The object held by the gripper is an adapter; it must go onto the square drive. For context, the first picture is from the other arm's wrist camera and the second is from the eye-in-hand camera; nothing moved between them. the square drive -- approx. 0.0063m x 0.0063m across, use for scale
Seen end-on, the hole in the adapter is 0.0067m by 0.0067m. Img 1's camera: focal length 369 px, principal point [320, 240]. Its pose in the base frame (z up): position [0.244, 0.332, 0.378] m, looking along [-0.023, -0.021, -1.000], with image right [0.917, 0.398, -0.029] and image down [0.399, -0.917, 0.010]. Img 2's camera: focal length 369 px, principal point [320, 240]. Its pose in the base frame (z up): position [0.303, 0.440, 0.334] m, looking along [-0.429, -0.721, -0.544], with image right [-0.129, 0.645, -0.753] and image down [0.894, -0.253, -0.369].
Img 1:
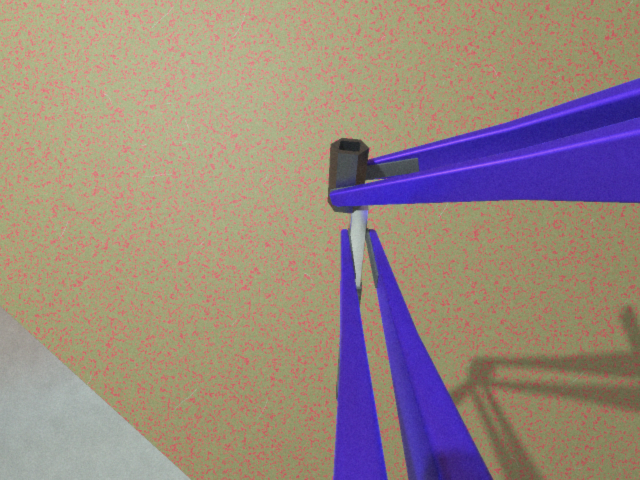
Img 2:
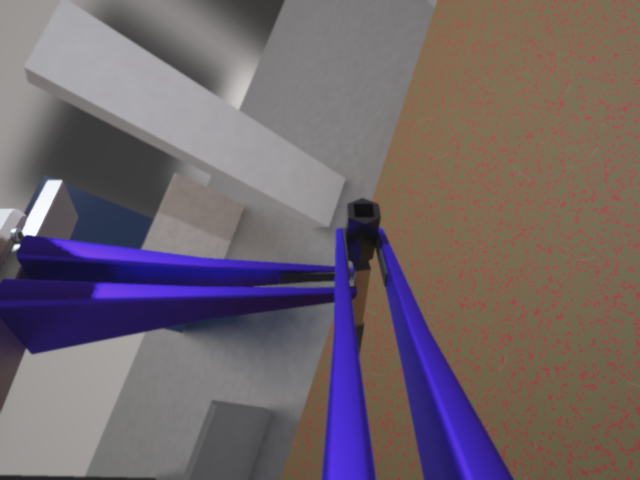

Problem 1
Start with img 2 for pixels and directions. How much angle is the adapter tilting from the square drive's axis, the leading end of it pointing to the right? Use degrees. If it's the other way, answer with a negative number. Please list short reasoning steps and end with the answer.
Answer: Leading end at [357, 252]
20 mm back along its center line: [363, 216]
If it were straight, that would be at [361, 215]
The difference has a component of 1.3 px to the right
At about 2.89 px/mm, that's 1.3 / 2.89 = 0.4 mm
Its rear end leans asin(0.4 / 20) = 1° that way, so its leading end points to the left
Final answer: -1
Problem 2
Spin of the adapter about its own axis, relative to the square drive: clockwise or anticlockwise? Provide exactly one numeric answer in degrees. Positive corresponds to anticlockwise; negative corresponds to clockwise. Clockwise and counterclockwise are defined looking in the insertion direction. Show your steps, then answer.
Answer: Across its leading end, its midline runs from [343, 252] to [372, 252]
Matched to the square drive, that would run from [344, 254] to [371, 251]
So it's rolled about 9° clockwise
Final answer: -9
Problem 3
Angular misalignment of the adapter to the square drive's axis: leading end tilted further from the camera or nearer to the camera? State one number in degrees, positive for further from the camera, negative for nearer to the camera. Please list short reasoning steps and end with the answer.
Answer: If it were straight, the adapter would be seen about 41° from end-on
It's seen about 39° from end-on
Its rear end leans 41 - 39 = 2° nearer to the camera, so its leading end points further from the camera
Final answer: 2
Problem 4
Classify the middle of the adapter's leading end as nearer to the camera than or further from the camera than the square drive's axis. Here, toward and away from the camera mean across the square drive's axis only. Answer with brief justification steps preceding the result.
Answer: Img 2: leading end at [357, 252], square drive at [361, 264]
Img 1: leading end at [344, 204], square drive at [359, 205]
Let g be the gap along the axis, d the offset away from img 2's camera, and s the offset to the right in img 2
s ≈ -1.6 mm
In img 2 it looks 4.2 mm out along the axis: 0.63 g + 0.78 d + 0.01 s = 4.2
In img 1 it looks -5.3 mm across the axis (right is positive): -0.98 d + 0.19 s = -5.3
Solving: g = 0.4 mm, d = 5.1 mm
Final answer: further
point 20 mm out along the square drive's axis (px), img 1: [363, 156]
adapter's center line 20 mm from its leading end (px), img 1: [349, 154]
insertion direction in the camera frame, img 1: [0.00, 0.75, 0.67]
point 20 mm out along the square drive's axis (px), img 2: [365, 227]
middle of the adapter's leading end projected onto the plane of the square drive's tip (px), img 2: [357, 253]
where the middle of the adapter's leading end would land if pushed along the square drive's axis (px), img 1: [344, 205]
